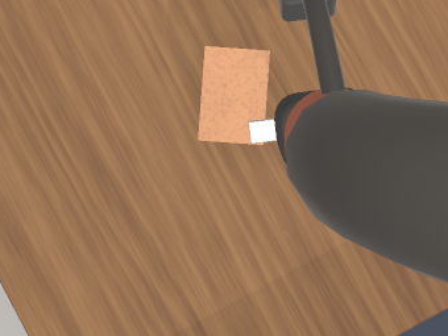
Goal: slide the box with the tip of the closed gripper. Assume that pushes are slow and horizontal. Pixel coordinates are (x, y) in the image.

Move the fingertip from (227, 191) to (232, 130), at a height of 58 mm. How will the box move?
It slides along with almost no turn.
